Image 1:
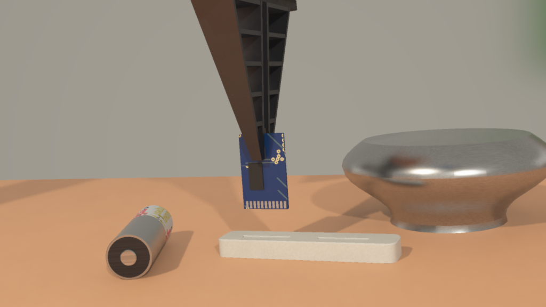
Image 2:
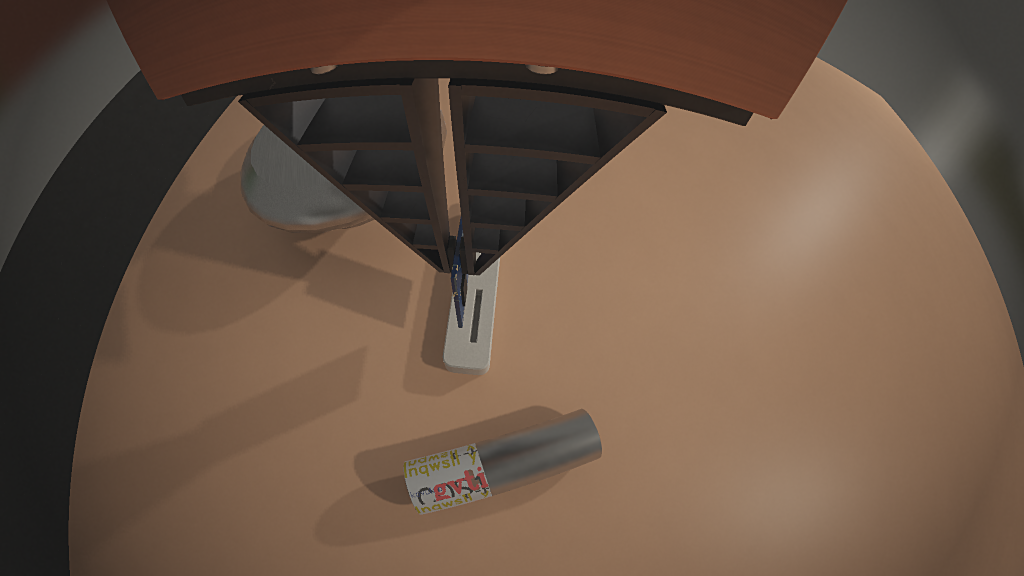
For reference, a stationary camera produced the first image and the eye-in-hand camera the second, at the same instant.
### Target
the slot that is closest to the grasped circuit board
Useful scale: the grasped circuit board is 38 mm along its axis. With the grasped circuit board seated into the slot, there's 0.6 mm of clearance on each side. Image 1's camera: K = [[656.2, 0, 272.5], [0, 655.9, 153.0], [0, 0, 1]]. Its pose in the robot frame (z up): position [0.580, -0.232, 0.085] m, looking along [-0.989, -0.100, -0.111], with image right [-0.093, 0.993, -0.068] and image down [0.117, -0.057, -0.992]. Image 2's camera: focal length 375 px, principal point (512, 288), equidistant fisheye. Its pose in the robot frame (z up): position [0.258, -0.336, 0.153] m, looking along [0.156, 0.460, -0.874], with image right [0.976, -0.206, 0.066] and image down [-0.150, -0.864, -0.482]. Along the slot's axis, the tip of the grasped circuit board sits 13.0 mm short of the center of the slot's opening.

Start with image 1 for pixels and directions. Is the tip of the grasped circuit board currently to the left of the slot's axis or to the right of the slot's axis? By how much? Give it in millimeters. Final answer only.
right, 1.5 mm

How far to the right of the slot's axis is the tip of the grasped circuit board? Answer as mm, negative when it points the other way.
+1.5

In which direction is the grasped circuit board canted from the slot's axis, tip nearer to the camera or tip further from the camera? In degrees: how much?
0°

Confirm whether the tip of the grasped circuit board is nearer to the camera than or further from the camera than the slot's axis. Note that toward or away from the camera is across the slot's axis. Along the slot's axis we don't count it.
further

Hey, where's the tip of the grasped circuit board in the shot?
(266, 208)

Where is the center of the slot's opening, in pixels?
(265, 236)

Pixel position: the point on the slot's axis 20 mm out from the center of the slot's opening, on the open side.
(262, 196)

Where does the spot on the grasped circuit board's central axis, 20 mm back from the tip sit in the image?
(263, 168)

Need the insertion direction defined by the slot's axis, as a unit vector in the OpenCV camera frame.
[0.07, 0.99, 0.11]

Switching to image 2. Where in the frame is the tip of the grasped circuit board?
(463, 300)

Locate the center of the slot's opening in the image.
(476, 314)

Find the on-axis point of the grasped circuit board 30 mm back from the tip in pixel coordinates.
(459, 258)

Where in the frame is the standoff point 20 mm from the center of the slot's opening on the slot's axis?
(475, 292)

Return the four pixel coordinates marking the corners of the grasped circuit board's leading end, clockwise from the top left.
(465, 274), (469, 275), (462, 328), (458, 327)

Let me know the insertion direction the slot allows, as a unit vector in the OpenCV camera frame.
[-0.07, 0.48, 0.87]

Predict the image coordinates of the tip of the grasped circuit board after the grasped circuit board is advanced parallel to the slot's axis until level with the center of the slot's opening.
(465, 314)

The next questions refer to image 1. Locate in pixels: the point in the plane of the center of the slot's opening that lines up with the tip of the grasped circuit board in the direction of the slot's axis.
(268, 234)
